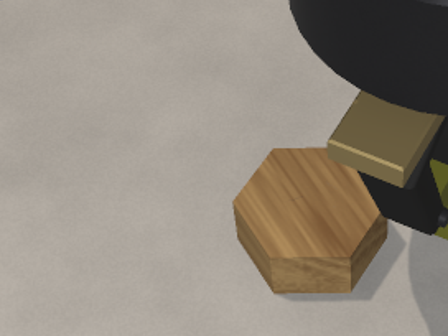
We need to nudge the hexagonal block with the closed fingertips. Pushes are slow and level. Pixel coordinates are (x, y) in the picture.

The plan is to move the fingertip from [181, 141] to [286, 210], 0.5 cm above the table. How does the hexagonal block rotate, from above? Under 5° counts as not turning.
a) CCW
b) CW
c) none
c
